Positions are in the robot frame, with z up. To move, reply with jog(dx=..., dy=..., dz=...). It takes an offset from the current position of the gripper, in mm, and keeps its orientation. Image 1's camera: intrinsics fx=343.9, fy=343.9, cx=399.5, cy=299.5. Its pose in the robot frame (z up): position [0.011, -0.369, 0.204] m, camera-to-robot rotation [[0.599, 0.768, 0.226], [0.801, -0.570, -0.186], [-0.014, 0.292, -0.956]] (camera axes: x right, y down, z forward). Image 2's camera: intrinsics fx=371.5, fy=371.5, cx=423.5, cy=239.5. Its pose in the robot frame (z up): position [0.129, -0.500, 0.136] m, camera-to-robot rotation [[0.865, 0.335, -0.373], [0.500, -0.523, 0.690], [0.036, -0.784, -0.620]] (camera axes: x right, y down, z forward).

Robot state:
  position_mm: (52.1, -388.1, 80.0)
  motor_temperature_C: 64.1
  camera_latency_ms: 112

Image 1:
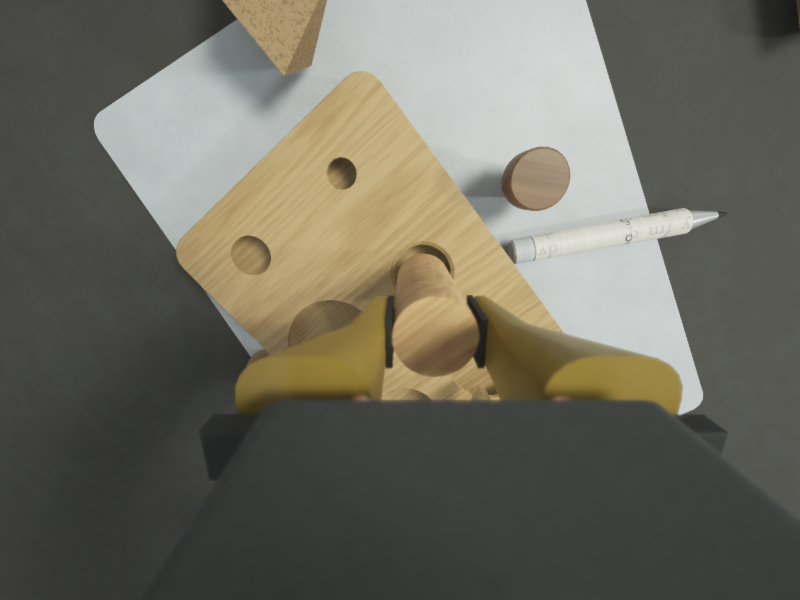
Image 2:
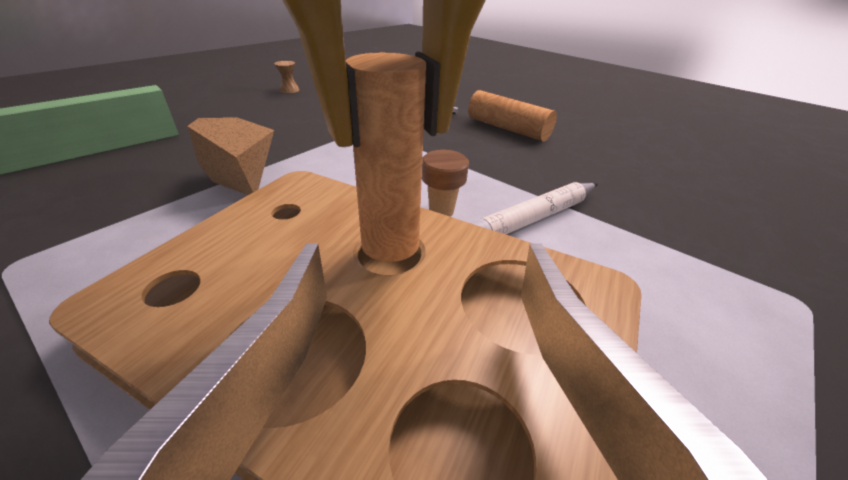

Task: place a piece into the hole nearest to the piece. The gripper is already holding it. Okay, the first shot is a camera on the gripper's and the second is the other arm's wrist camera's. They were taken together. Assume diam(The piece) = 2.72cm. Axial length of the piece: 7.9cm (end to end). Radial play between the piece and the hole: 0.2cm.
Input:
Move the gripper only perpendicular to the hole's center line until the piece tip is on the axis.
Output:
jog(dx=-1.3, dy=1.1, dz=0.0)
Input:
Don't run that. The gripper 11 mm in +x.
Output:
jog(dx=11.0, dy=0.0, dz=0.0)
